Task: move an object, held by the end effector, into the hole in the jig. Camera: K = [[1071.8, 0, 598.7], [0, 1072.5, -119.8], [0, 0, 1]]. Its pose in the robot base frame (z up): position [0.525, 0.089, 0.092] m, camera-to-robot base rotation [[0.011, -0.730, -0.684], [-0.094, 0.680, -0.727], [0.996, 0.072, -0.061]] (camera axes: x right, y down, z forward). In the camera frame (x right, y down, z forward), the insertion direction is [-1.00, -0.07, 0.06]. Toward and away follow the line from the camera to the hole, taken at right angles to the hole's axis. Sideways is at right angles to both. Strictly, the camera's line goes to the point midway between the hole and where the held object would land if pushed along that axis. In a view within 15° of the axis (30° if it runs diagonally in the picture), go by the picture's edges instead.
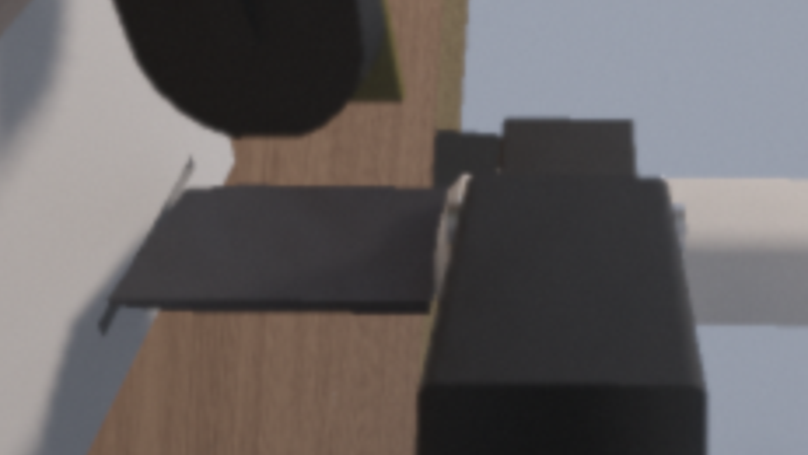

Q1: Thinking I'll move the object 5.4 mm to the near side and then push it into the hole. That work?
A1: Not yet. That move goes the wrong way. Tilt the object's rear end 4° toward the bottom of the picture and 4° to the near side, pivoting on its leading end. Roll it 19° counterclockwise, as seen from its rear end. Shift the object 5.4 mm to the far side. Then push it straight in.

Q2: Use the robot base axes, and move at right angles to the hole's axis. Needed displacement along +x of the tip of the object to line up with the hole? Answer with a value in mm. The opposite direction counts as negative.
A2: -4.7

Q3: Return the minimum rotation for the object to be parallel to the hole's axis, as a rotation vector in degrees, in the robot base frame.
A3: [-6, 1, 0]

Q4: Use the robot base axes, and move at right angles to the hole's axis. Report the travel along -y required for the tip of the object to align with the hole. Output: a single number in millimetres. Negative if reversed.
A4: 2.6

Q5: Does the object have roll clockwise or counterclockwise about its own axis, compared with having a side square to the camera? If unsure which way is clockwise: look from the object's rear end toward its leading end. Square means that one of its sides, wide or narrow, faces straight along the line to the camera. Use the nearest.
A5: Counterclockwise

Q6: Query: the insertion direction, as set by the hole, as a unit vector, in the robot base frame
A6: [0.00, 0.00, -1.00]

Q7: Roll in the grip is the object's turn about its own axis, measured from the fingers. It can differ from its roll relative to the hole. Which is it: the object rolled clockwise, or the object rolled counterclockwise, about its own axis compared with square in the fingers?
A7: Clockwise

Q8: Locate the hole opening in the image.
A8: [150, 239]

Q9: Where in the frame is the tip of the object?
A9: [150, 241]

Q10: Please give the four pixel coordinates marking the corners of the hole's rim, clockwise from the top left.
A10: [191, 154], [194, 168], [103, 338], [97, 324]

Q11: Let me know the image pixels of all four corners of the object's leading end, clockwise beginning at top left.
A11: [185, 188], [185, 194], [107, 305], [107, 298]

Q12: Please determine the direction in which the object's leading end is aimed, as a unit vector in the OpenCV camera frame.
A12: [-1.00, -0.02, -0.02]

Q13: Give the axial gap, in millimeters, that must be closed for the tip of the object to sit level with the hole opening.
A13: 2.3 mm

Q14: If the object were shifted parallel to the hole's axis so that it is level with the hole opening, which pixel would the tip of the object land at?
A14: [133, 239]

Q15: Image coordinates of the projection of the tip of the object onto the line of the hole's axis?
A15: [167, 241]

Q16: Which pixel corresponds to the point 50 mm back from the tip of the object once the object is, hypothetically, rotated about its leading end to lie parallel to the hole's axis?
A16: [521, 276]
